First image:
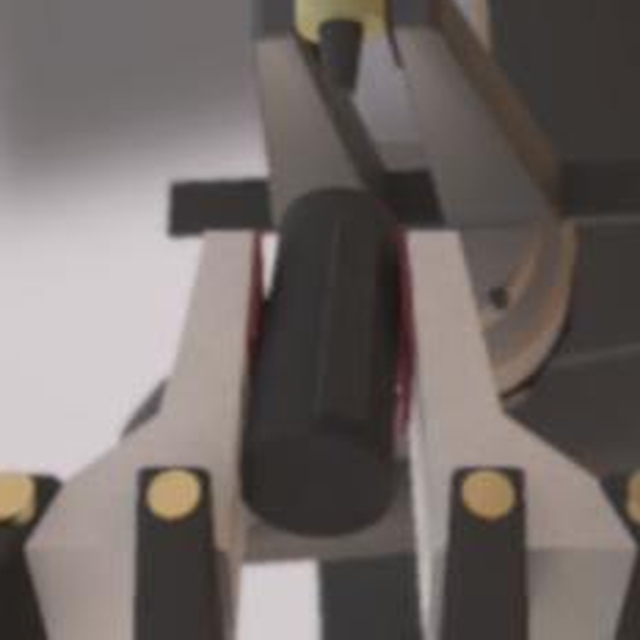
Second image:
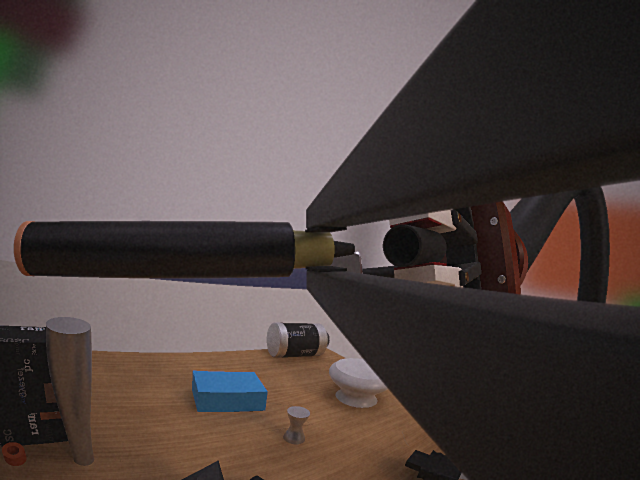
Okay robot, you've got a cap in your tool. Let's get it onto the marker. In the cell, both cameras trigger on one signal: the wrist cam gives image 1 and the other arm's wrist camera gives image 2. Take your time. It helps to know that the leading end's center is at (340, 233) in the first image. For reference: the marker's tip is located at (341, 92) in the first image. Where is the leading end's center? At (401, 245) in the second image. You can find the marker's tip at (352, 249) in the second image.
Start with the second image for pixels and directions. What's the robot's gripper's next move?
Swing the cap's rear end 35° to the near side, pivoting on its leading end. Move the cap 1 mm toward the bottom of the picture and 5 mm to the far side. Then guide it straight on.
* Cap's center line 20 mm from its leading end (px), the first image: (328, 353)
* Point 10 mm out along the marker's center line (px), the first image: (341, 165)
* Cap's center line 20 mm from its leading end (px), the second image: (419, 246)
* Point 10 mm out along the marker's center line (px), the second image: (377, 248)
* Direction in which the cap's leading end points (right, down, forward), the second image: [-0.60, -0.04, -0.80]
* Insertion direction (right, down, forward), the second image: [-0.95, 0.00, -0.31]
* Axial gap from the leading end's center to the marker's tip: 17 mm
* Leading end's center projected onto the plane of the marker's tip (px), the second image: (359, 245)
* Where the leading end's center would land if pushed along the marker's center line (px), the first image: (339, 106)
